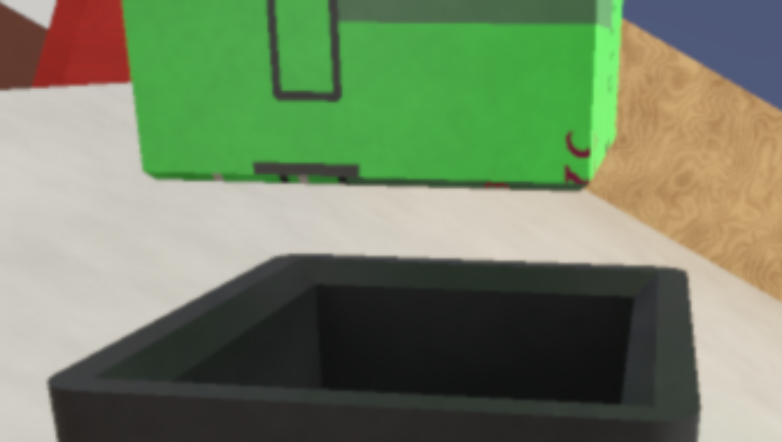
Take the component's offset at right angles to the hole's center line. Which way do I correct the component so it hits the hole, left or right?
right
